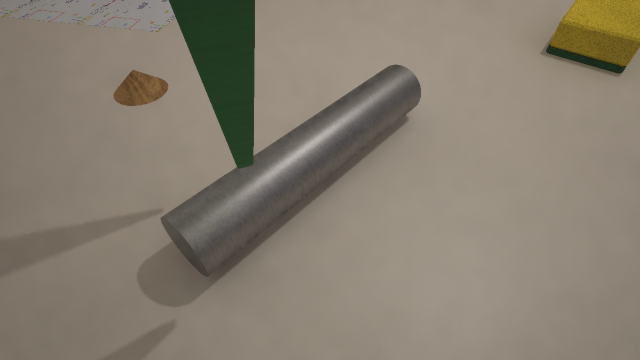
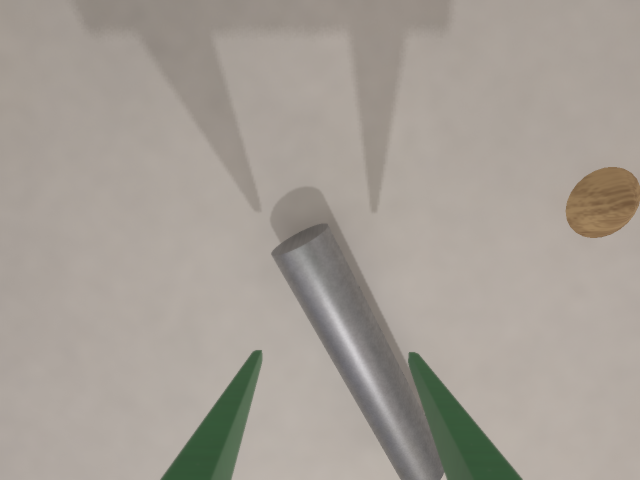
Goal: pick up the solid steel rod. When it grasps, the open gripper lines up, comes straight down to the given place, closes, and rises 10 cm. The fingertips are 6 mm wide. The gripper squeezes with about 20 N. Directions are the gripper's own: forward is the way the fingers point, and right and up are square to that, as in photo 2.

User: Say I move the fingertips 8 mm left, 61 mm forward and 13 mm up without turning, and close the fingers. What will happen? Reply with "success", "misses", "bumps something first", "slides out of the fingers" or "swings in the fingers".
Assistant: swings in the fingers

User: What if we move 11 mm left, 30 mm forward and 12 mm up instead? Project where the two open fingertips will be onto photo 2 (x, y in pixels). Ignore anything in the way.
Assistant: [250, 293] and [369, 294]

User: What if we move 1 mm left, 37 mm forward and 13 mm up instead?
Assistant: [273, 284] and [388, 285]
